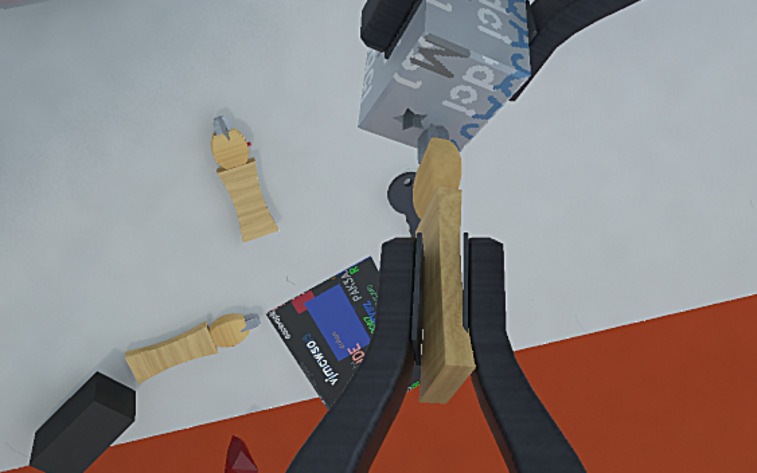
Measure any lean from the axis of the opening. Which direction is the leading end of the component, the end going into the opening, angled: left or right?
left
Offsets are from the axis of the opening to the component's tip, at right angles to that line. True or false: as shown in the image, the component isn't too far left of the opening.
True
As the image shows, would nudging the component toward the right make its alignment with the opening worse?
Yes
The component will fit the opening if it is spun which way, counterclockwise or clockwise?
clockwise
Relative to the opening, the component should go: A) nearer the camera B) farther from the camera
A
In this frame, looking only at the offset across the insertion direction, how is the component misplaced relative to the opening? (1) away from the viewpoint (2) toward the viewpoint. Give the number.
1
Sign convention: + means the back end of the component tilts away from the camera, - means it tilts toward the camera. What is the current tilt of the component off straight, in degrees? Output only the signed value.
-2.6
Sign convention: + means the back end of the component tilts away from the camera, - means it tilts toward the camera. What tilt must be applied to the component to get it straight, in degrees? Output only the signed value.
+2.6
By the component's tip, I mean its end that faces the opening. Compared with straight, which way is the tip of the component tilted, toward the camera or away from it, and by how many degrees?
Away from the camera, 2.6°
